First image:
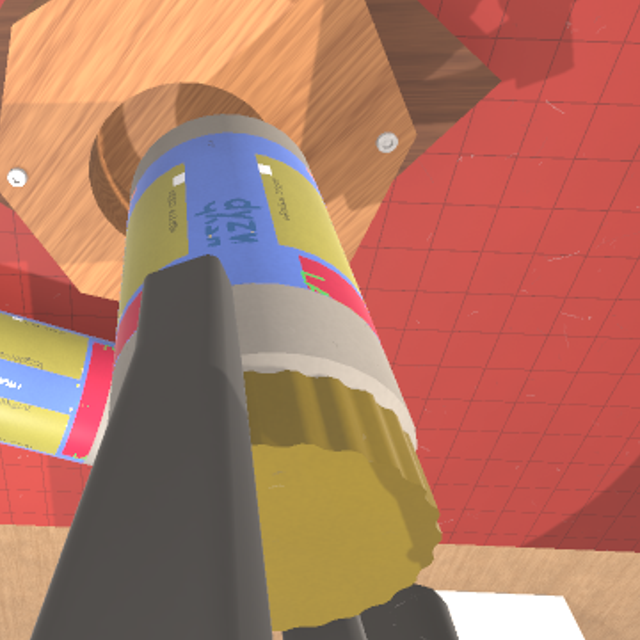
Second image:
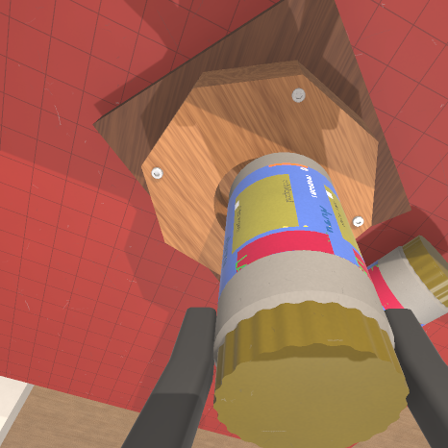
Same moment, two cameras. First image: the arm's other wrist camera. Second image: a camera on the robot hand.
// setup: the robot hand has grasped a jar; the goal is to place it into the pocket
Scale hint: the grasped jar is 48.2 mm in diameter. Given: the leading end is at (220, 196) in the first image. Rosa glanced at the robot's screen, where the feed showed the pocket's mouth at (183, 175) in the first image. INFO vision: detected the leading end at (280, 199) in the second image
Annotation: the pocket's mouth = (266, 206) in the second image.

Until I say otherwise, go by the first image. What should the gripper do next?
Shift the jar 9.7 mm left and 3.2 mm towards the camera. Then push it straight in.
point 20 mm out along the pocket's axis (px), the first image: (183, 211)
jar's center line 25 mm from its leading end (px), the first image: (228, 248)
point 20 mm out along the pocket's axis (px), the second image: (267, 229)
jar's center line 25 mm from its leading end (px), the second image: (285, 230)
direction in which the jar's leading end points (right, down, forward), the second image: [0.01, -0.56, 0.83]
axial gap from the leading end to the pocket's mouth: 7.3 mm
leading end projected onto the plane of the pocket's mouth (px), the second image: (280, 192)
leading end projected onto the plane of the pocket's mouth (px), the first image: (219, 183)
